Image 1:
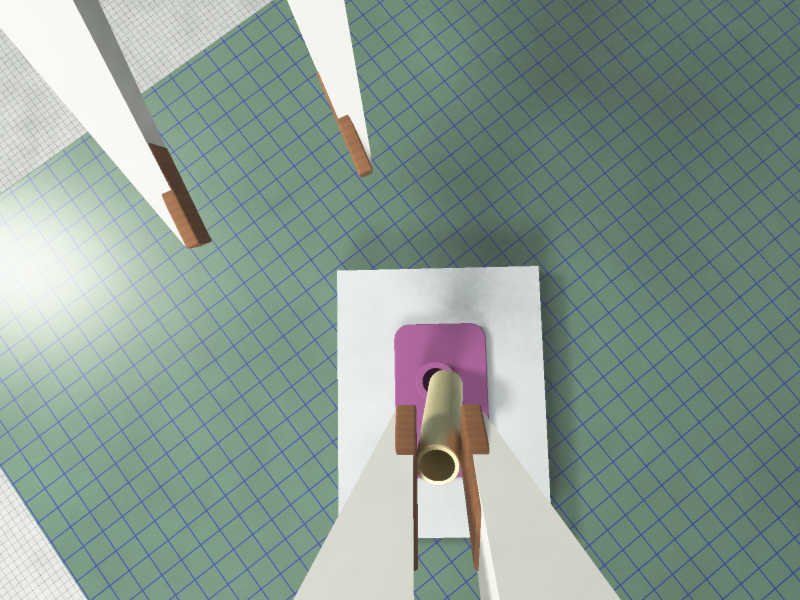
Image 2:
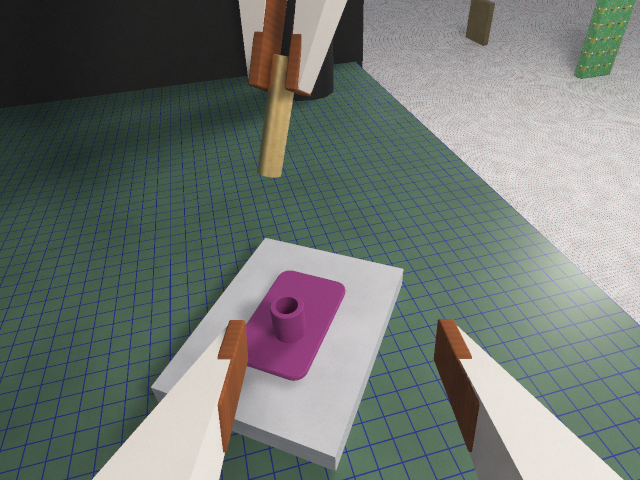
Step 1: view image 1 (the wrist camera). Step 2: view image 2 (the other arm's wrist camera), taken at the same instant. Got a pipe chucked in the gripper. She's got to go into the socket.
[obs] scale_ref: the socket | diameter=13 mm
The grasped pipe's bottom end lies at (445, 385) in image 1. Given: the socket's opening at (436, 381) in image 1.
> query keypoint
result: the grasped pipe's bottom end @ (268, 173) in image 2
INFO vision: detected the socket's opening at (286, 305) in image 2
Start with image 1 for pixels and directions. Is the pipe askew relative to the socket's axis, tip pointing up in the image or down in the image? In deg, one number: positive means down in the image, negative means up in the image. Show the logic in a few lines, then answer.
Tip at (445, 385)
30 mm back along its center line: (441, 428)
If it were straight, that would be at (451, 388)
The difference has a component of 40.1 px down in the image
At about 3.8 px/mm, that's 40.1 / 3.8 = 10.6 mm
Its rear end leans asin(10.6 / 30) = 21° that way, so its tip points up in the image
So: -21
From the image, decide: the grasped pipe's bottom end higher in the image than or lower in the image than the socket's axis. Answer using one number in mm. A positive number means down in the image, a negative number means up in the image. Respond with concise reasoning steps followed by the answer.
Tip at (445, 385), socket at (436, 381)
Gap along the axis ≈ 85.8 mm
Pushed straight in, it lands at (435, 380)
Its miss has a component of 1.3 px up in the image
Scale that way ≈ 2.13 px/mm
Offset = 1.3 / 2.13 = 0.6 mm
So: -0.6
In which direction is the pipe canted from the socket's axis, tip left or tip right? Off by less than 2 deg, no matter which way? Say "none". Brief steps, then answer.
Tip at (445, 385)
30 mm back along its center line: (441, 428)
If it were straight, that would be at (451, 388)
The difference has a component of 10.5 px left
At about 3.74 px/mm, that's 10.5 / 3.74 = 2.8 mm
Its rear end leans asin(2.8 / 30) = 5° that way, so its tip points right
So: Right
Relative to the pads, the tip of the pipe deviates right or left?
Right
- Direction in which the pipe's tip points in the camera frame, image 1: [0.11, -0.24, 0.97]
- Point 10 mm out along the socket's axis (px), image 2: (285, 292)
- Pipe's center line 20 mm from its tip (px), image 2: (275, 128)
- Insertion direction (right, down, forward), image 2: [0.05, 0.78, 0.62]
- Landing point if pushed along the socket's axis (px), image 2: (286, 306)
